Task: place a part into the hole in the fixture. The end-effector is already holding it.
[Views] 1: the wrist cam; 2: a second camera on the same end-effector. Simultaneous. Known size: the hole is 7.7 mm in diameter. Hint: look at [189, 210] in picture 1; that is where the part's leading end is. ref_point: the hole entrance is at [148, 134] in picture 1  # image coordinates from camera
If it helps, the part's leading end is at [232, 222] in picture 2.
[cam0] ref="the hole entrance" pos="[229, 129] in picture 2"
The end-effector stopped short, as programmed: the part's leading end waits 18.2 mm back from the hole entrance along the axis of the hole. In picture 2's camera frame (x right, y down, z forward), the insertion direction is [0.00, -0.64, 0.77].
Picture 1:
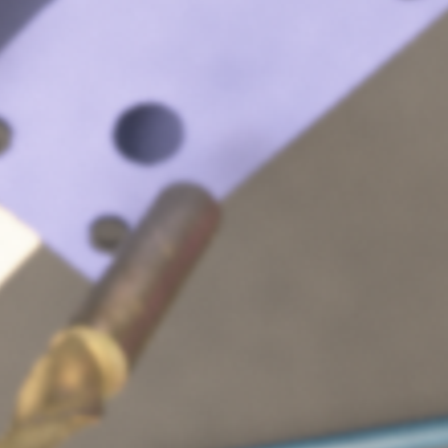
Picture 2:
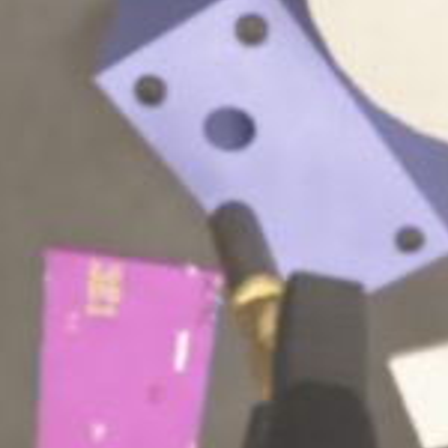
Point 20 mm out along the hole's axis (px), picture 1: [157, 241]
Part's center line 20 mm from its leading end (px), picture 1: [126, 305]
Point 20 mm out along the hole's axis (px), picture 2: [218, 209]
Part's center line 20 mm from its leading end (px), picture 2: [250, 272]
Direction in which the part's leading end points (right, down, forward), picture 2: [-0.19, -0.37, 0.91]
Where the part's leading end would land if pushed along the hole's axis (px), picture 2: [241, 149]
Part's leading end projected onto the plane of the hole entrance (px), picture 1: [178, 114]
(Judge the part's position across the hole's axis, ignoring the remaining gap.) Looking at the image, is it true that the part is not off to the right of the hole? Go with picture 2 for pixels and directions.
No
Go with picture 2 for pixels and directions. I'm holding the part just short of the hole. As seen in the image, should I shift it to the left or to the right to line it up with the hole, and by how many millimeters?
To the left, 2.1 mm
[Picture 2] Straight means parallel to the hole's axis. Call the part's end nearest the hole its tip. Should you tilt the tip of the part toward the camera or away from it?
toward
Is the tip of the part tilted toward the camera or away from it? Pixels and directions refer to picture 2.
away
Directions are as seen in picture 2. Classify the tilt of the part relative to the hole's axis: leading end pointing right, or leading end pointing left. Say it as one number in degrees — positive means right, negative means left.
-8
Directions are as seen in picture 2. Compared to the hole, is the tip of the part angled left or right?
Left.
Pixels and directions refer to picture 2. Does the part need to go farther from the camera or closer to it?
Closer to the camera, by 3.1 mm.
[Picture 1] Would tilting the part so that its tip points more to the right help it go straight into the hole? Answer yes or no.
no
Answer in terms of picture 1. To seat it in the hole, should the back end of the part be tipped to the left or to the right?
right
